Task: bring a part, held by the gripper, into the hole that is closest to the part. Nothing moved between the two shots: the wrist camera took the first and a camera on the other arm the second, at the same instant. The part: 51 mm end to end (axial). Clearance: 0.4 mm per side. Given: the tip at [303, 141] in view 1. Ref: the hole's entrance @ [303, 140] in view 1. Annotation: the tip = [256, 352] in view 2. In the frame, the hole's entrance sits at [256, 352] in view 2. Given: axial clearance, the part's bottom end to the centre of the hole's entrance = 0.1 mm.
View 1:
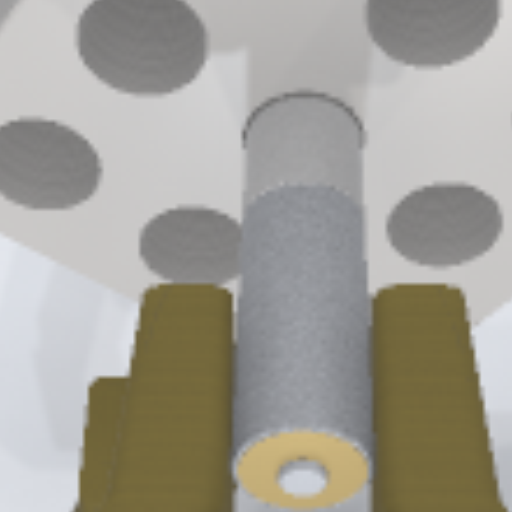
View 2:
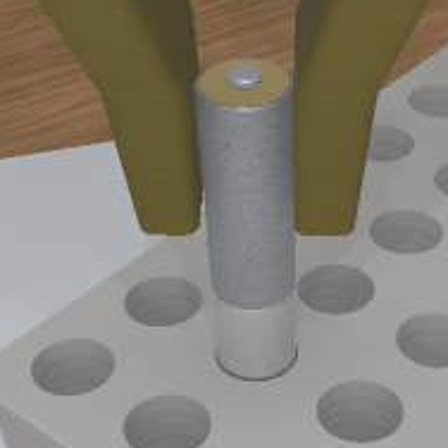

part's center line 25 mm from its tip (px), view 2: [251, 234]
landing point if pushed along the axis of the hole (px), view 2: [256, 352]
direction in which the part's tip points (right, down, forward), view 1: [0.01, -0.77, 0.64]
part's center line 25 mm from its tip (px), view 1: [303, 288]

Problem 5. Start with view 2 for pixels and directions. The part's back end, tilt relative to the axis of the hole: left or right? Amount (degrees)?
0°

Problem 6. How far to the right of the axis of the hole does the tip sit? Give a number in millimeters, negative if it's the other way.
0.0
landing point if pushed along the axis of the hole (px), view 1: [303, 140]
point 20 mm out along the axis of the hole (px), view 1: [303, 255]
